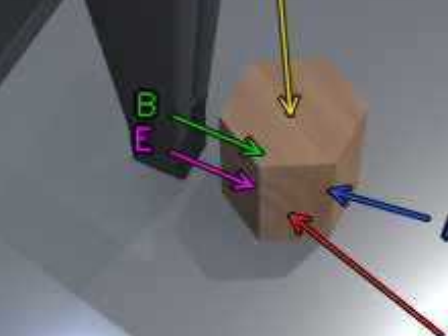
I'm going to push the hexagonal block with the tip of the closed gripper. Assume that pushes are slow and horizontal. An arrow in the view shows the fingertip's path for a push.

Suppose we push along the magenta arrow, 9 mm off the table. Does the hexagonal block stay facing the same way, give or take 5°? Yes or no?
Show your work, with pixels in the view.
The push goes from [170, 151] to [251, 186].
In the view, it goes mostly right.
The center of mass is at [291, 151]. Projected to the push's height, it's at [290, 172].
The push's line passes below the center of mass.
Pushing right, below the center of mass, turns it counterclockwise.
Answer: No
